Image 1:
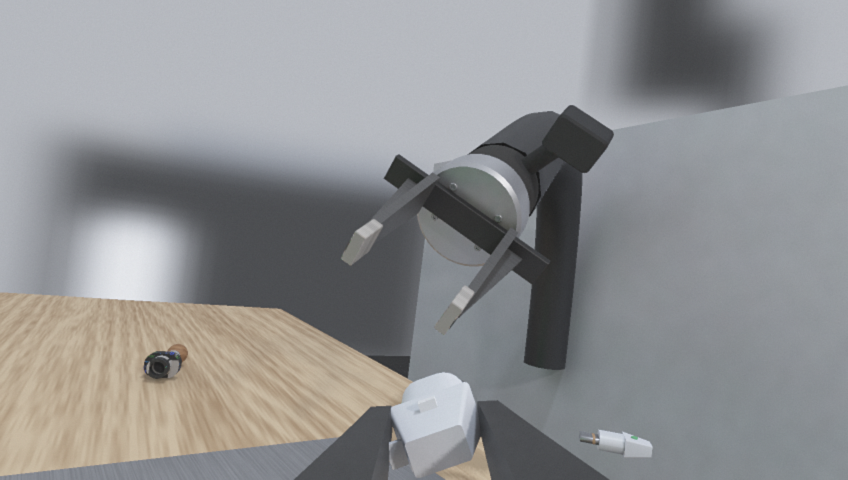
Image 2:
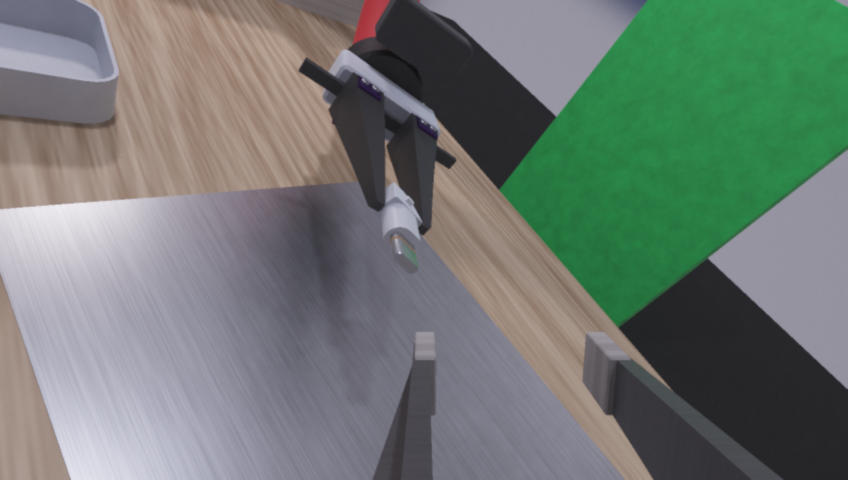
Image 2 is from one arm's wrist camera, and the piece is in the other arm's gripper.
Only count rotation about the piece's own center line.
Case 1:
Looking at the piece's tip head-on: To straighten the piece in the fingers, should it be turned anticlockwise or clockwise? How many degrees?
anticlockwise, 16°
